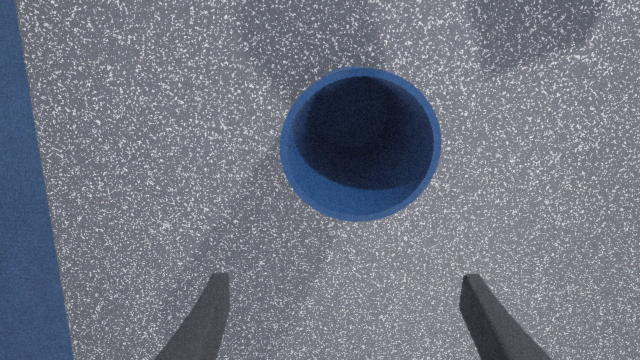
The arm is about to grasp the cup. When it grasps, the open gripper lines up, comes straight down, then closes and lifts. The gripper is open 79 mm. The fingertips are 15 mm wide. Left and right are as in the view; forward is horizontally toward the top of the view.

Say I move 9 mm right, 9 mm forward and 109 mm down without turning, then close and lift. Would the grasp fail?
No

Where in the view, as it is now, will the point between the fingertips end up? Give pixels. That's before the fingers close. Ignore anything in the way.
(351, 158)

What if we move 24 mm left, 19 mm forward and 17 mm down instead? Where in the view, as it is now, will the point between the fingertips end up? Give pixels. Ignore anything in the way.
(276, 219)

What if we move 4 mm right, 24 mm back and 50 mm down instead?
(347, 269)

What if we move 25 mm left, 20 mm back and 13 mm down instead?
(278, 313)

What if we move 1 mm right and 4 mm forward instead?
(347, 279)

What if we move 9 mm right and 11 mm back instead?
(371, 315)

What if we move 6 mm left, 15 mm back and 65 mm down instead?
(325, 236)

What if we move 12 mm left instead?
(310, 290)

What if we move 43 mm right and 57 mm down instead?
(434, 215)
